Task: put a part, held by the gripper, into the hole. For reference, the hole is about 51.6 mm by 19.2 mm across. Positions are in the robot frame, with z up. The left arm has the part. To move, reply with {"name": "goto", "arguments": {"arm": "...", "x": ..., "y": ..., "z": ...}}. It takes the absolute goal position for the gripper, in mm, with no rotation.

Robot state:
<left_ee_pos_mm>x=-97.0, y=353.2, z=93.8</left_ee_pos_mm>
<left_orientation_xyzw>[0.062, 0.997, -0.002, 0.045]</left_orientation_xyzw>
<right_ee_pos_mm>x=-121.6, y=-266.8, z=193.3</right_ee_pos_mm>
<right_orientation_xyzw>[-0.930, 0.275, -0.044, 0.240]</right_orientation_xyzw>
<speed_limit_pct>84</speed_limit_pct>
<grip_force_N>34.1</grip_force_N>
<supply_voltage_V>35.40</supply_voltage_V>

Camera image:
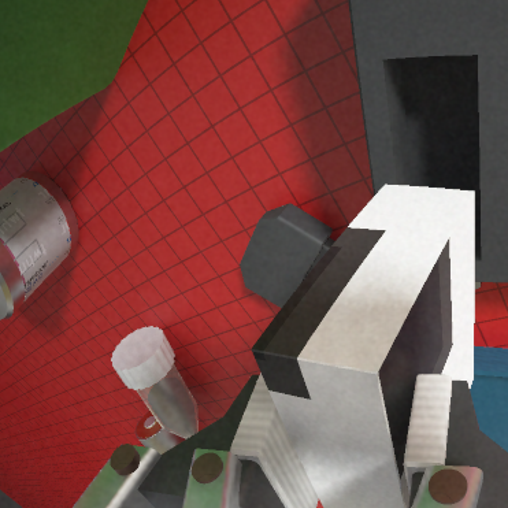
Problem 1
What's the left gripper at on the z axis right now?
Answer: 93.8
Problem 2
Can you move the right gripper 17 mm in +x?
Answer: {"name": "goto", "arguments": {"arm": "right", "x": -104.6, "y": -266.8, "z": 193.3}}
